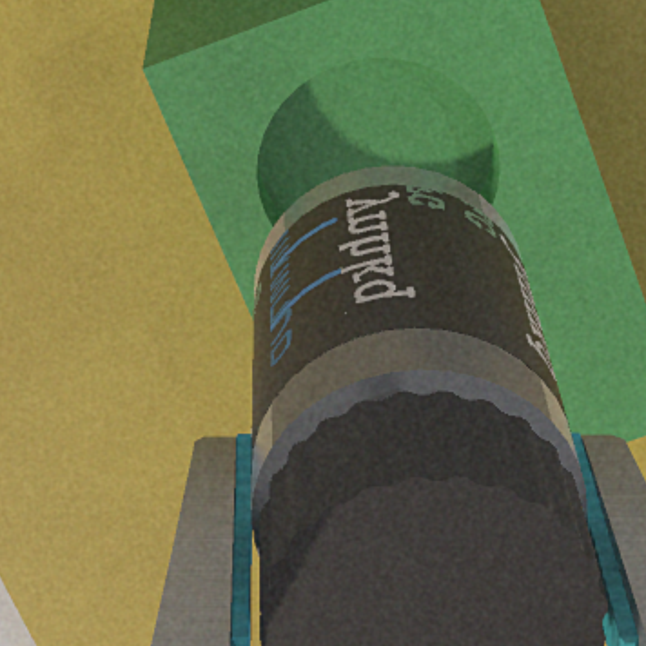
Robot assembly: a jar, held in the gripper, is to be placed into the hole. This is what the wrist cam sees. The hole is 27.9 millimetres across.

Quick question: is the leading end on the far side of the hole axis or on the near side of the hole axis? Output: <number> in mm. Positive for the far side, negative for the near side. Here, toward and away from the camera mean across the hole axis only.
-1
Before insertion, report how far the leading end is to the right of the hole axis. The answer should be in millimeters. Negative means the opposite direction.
0
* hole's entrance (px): (378, 172)
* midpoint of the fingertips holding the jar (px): (407, 452)
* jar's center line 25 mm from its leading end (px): (404, 408)
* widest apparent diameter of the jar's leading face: 227 px
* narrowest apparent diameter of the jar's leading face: 201 px
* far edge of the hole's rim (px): (392, 279)
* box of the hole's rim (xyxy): [256, 58, 499, 280]
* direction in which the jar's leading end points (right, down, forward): [0.02, -0.39, 0.92]
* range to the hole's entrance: 21.8 cm
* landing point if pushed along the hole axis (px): (372, 166)
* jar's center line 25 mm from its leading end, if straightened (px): (404, 408)
